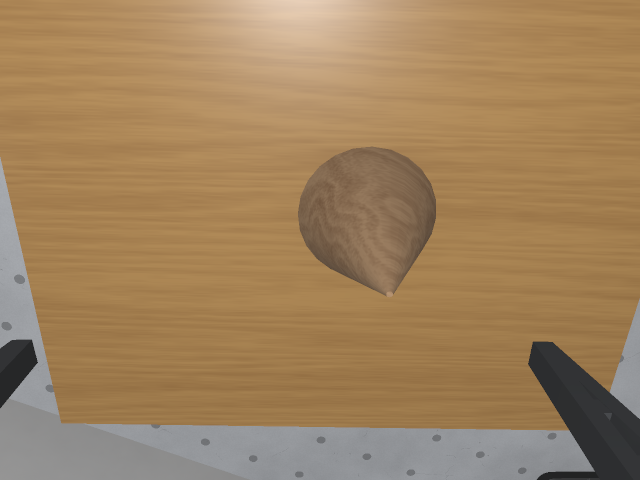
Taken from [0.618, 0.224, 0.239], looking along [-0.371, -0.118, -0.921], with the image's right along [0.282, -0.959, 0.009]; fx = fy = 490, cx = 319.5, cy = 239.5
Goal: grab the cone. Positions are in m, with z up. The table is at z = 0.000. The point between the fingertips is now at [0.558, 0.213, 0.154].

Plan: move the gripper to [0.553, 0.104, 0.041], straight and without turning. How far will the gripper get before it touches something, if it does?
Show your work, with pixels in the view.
Path of the gripper's tip: [284, 352] to [530, 265]
Height above the table: 0.154 m to 0.041 m
After 0.119 m, a finger hits the cone at [366, 275].
Answer: About 0.119 m

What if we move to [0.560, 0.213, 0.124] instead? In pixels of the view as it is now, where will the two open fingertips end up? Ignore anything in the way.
[96, 275] and [487, 277]

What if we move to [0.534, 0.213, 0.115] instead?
[99, 336] and [441, 337]

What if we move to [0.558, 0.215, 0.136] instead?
[64, 301] and [492, 303]

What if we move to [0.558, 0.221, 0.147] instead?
[16, 321] and [483, 323]

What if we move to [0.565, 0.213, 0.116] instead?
[110, 245] and [486, 247]

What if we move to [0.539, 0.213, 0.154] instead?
[29, 419] and [493, 420]
